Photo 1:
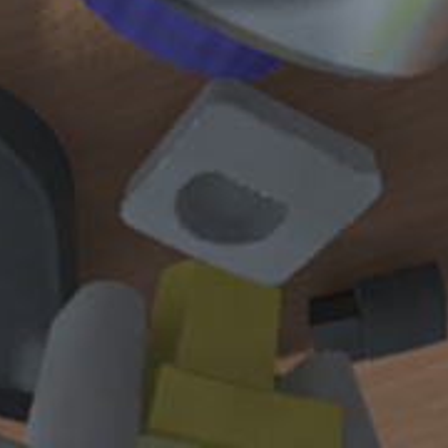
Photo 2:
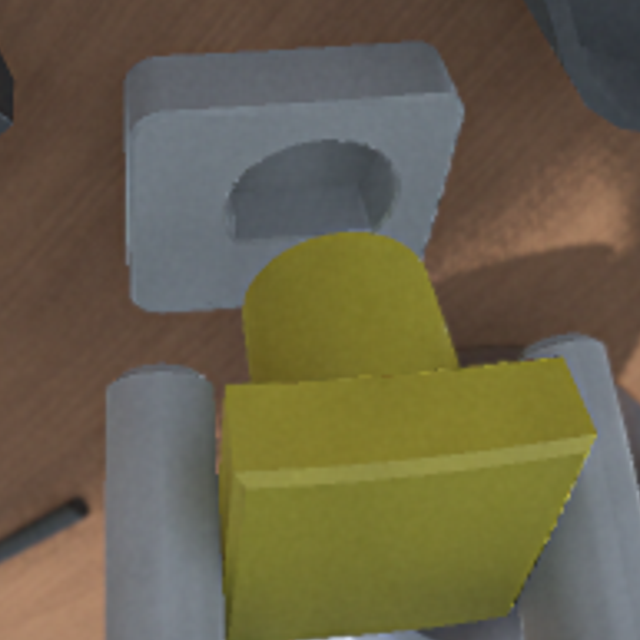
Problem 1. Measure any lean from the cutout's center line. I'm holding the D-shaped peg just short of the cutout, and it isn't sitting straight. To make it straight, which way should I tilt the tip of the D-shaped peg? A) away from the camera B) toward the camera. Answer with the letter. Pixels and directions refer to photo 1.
A
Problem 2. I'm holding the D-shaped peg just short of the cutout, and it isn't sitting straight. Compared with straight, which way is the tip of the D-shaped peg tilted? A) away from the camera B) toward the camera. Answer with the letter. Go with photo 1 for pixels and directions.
B
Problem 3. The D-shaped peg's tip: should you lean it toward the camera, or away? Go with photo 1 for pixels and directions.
away
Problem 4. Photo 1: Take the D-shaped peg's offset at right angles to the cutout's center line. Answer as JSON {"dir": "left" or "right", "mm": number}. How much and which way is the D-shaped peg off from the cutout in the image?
{"dir": "left", "mm": 0.8}
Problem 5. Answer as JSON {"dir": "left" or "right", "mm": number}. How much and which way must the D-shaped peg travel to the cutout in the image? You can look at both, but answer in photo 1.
{"dir": "right", "mm": 0.8}
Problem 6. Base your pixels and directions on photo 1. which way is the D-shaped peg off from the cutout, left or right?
left
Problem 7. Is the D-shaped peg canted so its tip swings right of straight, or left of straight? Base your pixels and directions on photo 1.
Right
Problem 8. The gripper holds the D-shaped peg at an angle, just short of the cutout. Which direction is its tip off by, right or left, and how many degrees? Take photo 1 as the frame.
Right, 2 degrees
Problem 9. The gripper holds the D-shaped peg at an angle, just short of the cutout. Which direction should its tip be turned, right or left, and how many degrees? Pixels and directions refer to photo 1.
Left, 2 degrees
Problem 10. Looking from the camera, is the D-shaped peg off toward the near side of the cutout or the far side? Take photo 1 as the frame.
Far side
